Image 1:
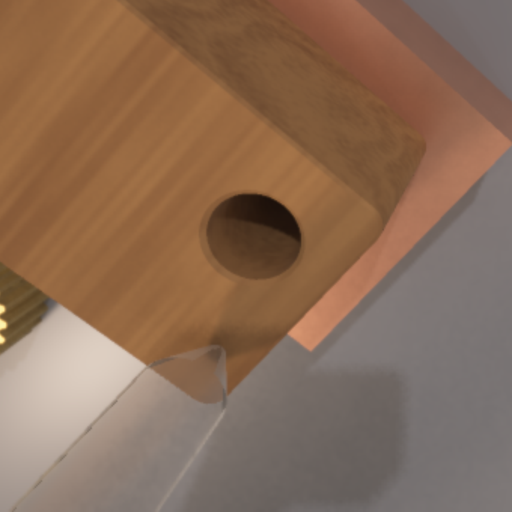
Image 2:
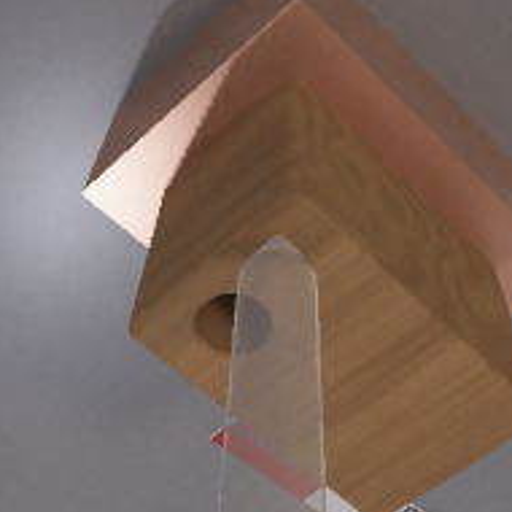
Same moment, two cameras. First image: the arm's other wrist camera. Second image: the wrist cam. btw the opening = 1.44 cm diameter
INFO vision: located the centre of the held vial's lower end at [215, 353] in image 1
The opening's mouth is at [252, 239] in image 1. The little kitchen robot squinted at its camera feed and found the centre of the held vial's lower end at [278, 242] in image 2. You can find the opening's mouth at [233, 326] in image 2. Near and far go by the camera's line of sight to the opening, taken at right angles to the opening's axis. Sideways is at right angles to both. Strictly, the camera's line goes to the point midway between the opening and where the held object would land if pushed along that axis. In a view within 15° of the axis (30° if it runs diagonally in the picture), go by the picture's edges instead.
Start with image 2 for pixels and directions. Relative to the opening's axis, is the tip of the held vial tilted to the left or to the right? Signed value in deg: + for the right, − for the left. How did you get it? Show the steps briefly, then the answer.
Tip at [278, 242]
50 mm back along its center line: [273, 455]
If it were straight, that would be at [268, 457]
The difference has a component of 4.3 px to the right
At about 7.71 px/mm, that's 4.3 / 7.71 = 0.6 mm
Its tail end leans asin(0.6 / 50) = 1° that way, so its tip points to the left
Final answer: -1

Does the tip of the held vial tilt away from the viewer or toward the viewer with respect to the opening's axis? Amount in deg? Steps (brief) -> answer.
If it were straight, the held vial would be seen about 34° from end-on
It's seen about 33° from end-on
Its tail end leans 34 - 33 = 1° toward the viewer, so its tip points away from the viewer
Final answer: away, 1°

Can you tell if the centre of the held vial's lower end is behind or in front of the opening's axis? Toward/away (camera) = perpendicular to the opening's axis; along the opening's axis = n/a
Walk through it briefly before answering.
Image 2: tip at [278, 242], opening at [233, 326]
Image 1: tip at [215, 353], opening at [252, 239]
Let g be the gap along the axis, d the offset away from image 2's camera, and s the offset to the right in image 2
s ≈ 6.9 mm
In image 2 it looks -15.4 mm out along the axis: 0.63 g + 0.78 d - 0.02 s = -15.4
In image 1 it looks 16.7 mm out along the axis: 0.49 g - 0.63 d + 0.6 s = 16.7
Solving: g = 0.2 mm, d = -19.8 mm
Final answer: in front

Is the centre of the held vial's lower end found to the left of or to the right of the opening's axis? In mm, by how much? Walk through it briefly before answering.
Tip at [278, 242], opening at [233, 326]
Gap along the axis ≈ 0.2 mm
Pushed straight in, it lands at [278, 241]
Its miss has a component of 38.0 px to the right
Scale that way ≈ 5.48 px/mm
Offset = 38.0 / 5.48 = 6.9 mm
Final answer: right, 6.9 mm

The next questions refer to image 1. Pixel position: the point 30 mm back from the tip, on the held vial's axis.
[106, 488]

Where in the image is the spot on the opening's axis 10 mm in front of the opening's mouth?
[225, 265]

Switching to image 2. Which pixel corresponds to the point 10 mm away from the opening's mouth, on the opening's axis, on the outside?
[229, 362]

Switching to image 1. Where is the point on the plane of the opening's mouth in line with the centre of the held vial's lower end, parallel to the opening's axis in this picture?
[216, 353]

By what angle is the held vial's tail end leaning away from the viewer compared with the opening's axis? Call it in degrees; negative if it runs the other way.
1
